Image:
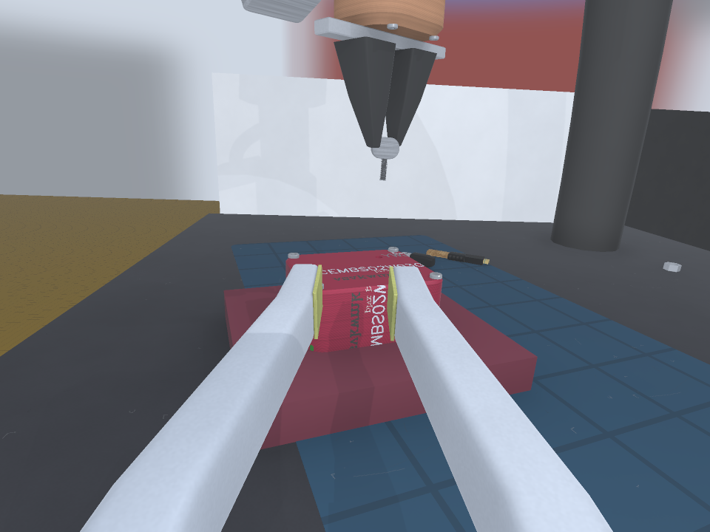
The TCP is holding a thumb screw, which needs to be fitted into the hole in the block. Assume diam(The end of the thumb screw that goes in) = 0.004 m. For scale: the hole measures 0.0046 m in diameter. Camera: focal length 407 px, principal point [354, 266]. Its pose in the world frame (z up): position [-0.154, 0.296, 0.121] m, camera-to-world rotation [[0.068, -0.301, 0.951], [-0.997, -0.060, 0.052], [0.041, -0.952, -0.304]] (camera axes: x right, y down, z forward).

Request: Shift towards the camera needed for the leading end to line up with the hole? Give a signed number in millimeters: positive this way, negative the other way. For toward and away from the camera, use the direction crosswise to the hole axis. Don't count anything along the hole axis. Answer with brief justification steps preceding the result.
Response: Leading end at [382, 180], hole at [378, 257]
Gap along the axis ≈ 46.1 mm
Pushed straight in, it lands at [378, 256]
Its miss has a component of 0.7 px away from the camera
Scale that way ≈ 0.46 px/mm
Offset = 0.7 / 0.46 = 1.5 mm
Answer: 1.5
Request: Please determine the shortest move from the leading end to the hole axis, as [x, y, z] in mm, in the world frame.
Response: [-1.4, -0.4, 0.0]
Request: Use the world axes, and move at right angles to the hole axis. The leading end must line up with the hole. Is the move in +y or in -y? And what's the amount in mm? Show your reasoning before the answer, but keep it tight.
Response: Move right ≈ 0.4 mm, along [0.00, -1.00, 0.00]
Move away from the camera ≈ -1.4 mm, along [1.00, 0.00, 0.00]
y: 0.4 × -1.0 + -1.4 × 0.0 = -0.4 mm
Answer: -y, 0.4 mm
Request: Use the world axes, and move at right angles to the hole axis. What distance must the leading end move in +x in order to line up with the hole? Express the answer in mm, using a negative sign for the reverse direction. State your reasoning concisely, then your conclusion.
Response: Move right ≈ 0.4 mm, along [0.00, -1.00, 0.00]
Move away from the camera ≈ -1.4 mm, along [1.00, 0.00, 0.00]
x: 0.4 × 0.0 + -1.4 × 1.0 = -1.4 mm
Answer: -1.4
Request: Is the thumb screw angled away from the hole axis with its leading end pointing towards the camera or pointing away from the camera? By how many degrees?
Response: Towards, 1 degree
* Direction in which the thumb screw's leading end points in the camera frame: [-0.06, 0.96, 0.28]
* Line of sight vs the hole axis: 74 degrees
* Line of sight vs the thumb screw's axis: 86 degrees
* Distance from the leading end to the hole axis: 1.5 mm
